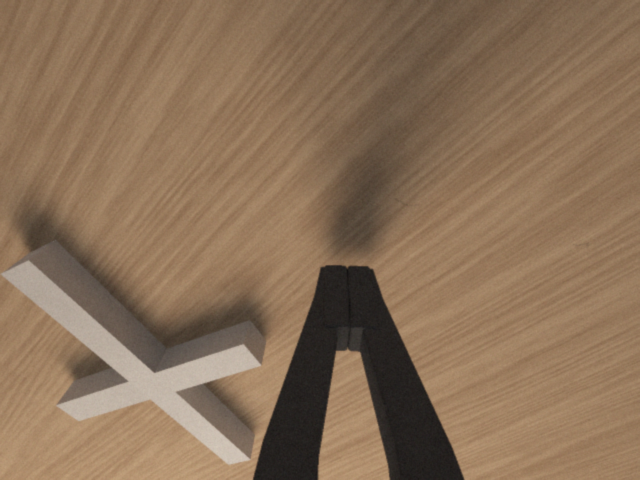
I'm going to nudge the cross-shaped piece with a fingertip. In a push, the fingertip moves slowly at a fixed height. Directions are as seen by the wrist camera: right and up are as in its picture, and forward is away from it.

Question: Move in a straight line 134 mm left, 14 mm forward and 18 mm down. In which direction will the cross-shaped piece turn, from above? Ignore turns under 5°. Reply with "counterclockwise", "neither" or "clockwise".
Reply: counterclockwise

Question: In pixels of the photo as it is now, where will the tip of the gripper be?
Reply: (41, 313)

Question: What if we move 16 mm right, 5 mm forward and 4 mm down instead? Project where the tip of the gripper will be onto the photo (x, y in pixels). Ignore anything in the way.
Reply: (383, 285)

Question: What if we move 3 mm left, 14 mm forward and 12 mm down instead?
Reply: (335, 300)

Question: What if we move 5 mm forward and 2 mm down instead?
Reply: (345, 281)
